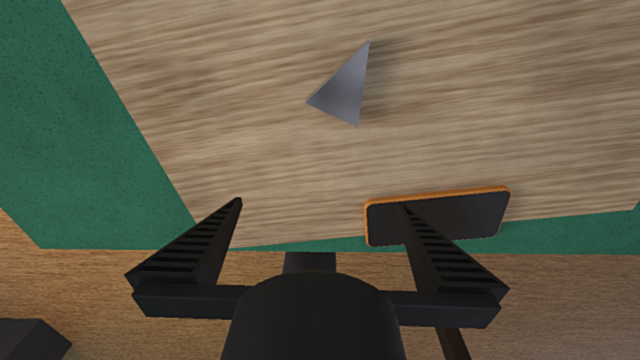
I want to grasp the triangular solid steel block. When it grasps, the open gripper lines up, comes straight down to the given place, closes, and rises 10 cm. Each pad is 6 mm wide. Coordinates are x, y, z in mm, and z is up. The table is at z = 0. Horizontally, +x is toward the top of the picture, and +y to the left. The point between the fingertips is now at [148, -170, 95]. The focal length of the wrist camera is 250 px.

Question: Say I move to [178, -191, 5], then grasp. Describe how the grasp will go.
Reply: It's held firmly, and lifts cleanly.

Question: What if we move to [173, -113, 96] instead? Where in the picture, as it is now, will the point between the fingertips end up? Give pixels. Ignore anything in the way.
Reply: [207, 166]

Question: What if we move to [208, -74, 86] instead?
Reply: [112, 89]
